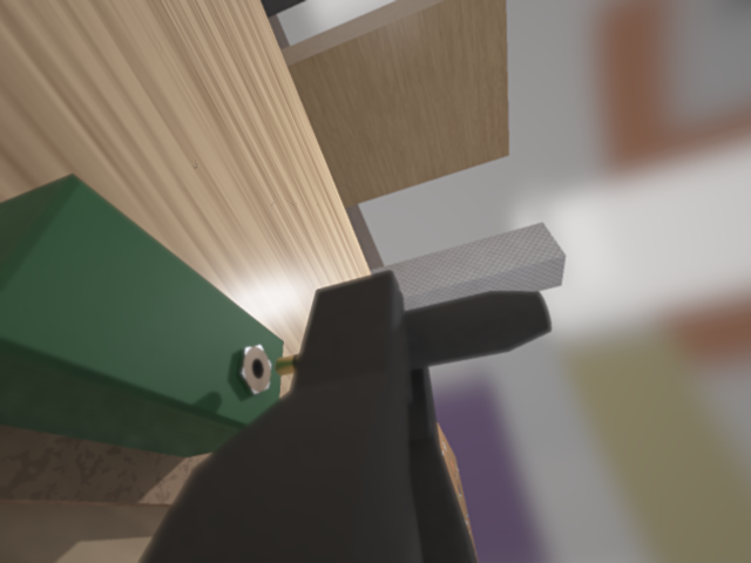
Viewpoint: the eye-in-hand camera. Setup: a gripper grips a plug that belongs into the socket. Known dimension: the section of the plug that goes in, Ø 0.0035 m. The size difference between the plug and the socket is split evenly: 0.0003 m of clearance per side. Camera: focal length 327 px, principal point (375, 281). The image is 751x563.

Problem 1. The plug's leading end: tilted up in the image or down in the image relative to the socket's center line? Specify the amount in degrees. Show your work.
Leading end at (278, 367)
30 mm back along its center line: (425, 336)
If it were straight, that would be at (425, 332)
The difference has a component of 3.6 px down in the image
At about 5.66 px/mm, that's 3.6 / 5.66 = 0.6 mm
Its back end leans asin(0.6 / 30) = 1° that way, so its leading end points up in the image
So: up, 1 degree
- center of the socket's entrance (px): (257, 368)
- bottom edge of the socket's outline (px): (259, 379)
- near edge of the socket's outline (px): (251, 369)
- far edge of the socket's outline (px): (263, 367)
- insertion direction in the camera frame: [-0.95, 0.26, 0.18]
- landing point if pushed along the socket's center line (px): (259, 371)
